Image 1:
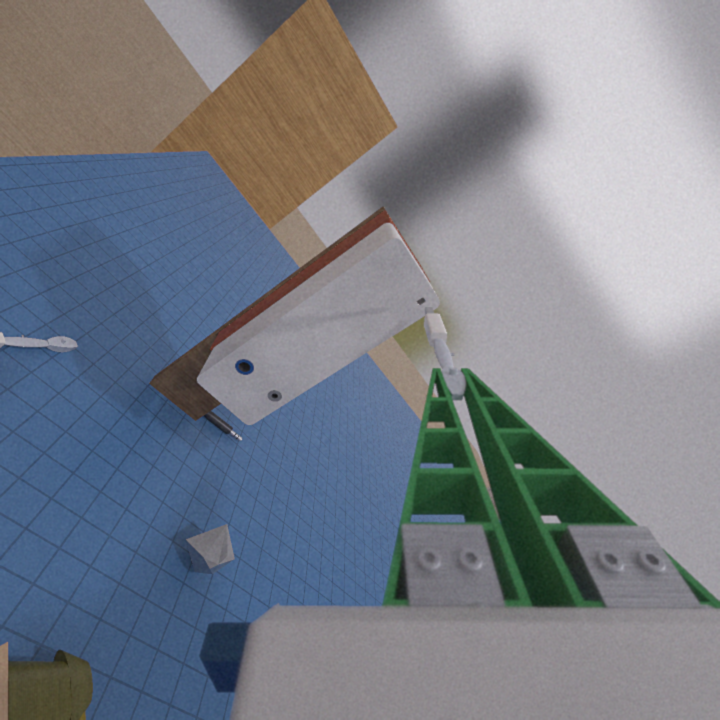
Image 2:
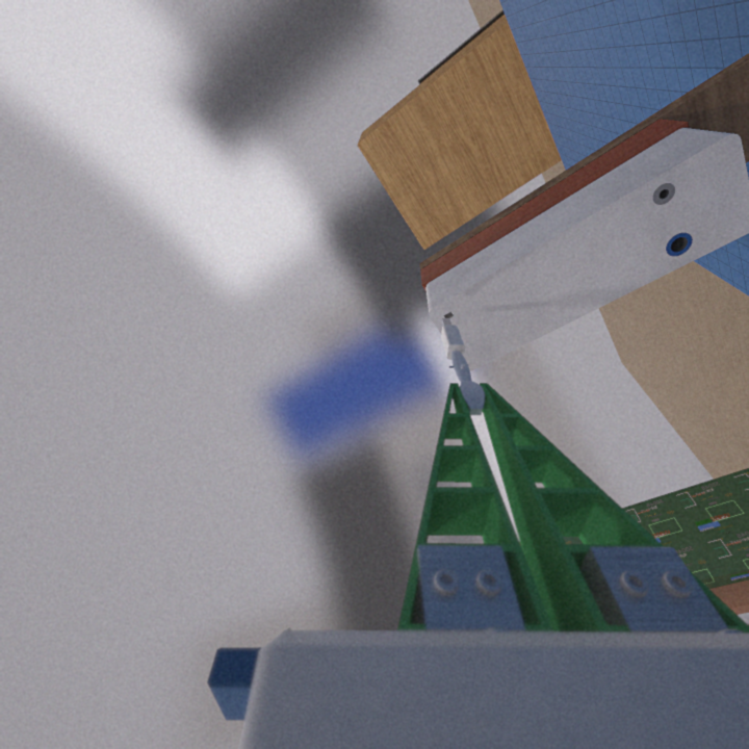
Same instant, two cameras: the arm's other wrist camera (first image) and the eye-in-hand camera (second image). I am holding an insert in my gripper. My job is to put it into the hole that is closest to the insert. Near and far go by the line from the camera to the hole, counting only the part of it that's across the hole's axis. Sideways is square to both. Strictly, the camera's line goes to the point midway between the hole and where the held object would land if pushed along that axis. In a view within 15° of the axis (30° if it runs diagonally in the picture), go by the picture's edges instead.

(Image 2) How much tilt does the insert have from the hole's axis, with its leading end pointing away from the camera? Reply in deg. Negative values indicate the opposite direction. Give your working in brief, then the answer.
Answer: If it were straight, the insert would be seen about 28° from end-on
It's seen about 27° from end-on
Its back end leans 28 - 27 = 1° nearer to the camera, so its leading end points further from the camera
Answer: 1

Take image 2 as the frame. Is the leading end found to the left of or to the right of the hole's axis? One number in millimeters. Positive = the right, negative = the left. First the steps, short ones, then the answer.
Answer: Leading end at (445, 320), hole at (448, 316)
Gap along the axis ≈ 7.6 mm
Pushed straight in, it lands at (444, 313)
Its miss has a component of 4.1 px to the left
Scale that way ≈ 1.99 px/mm
Offset = 4.1 / 1.99 = 2.1 mm
Answer: -2.1

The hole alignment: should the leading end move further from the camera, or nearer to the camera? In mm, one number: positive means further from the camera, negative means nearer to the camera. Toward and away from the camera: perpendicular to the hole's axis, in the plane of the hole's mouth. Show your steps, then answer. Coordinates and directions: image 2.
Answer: Image 2: leading end at (445, 320), hole at (448, 316)
Image 1: leading end at (428, 309), hole at (421, 301)
Let g be the gap along the axis, d the offset away from image 2's camera, and s the offset to the right in image 2
s ≈ -2.0 mm
In image 2 it looks 1.9 mm out along the axis: 0.46 g + 0.89 d + 0.01 s = 1.9
In image 1 it looks 5.2 mm out along the axis: 0.43 g - 0.88 d - 0.18 s = 5.2
Solving: g = 7.6 mm, d = -1.8 mm
Answer: 1.8

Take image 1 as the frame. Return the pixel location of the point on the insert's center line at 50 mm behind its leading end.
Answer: (445, 361)

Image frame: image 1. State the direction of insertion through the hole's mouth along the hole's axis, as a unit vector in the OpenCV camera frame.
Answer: [-0.05, -0.52, 0.85]

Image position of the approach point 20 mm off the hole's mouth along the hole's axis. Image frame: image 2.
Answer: (452, 334)

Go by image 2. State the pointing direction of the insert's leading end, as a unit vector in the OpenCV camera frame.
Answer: [0.00, -0.54, 0.84]

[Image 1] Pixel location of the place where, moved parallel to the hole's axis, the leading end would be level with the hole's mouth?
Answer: (425, 303)
